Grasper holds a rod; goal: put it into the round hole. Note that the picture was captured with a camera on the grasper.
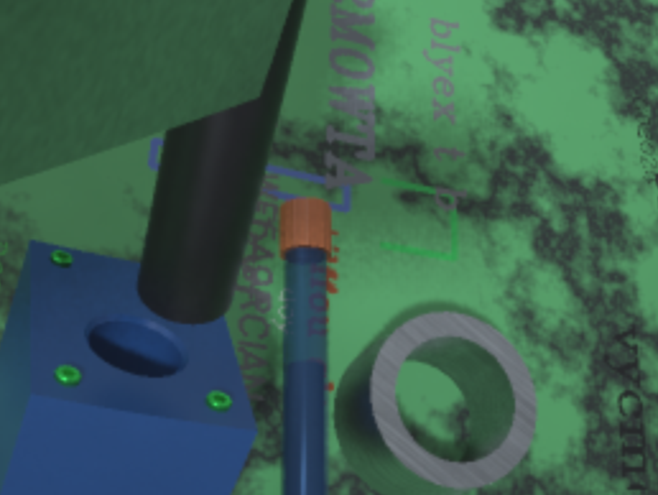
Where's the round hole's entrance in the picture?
[136, 344]
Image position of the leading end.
[184, 290]
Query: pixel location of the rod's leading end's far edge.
[193, 260]
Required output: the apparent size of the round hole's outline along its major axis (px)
97
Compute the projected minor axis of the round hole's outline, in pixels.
51
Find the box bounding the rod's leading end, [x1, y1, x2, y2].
[136, 258, 232, 324]
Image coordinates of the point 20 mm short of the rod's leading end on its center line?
[206, 192]
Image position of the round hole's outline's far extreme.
[145, 321]
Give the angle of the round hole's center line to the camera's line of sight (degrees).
57.3
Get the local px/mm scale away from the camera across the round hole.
3.3
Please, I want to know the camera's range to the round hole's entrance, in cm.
18.7 cm
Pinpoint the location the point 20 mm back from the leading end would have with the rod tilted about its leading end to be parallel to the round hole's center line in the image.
[223, 180]
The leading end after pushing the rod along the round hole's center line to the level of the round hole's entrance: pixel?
[160, 358]
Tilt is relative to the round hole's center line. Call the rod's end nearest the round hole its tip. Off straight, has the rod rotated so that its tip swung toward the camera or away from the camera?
Away from the camera
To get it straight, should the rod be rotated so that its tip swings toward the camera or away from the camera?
Toward the camera
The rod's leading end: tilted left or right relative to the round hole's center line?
Right
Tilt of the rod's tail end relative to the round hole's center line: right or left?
Left
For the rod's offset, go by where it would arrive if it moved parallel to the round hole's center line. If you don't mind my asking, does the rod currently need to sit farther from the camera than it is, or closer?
farther
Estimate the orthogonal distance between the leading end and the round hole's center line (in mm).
5
